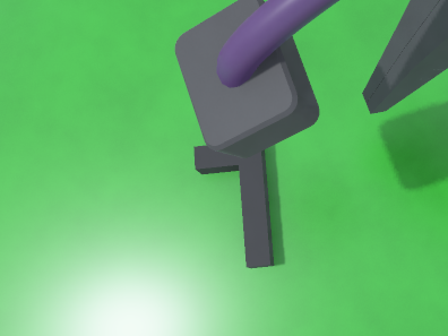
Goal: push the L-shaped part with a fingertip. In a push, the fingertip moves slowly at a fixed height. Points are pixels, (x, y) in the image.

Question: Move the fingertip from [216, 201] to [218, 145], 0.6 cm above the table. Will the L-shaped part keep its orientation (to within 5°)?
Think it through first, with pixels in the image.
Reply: In the image, it goes mostly up.
The center of mass is at [246, 192].
The push's line passes left of the center of mass.
Pushing up, left of the center of mass, turns it clockwise.
Answer: No.
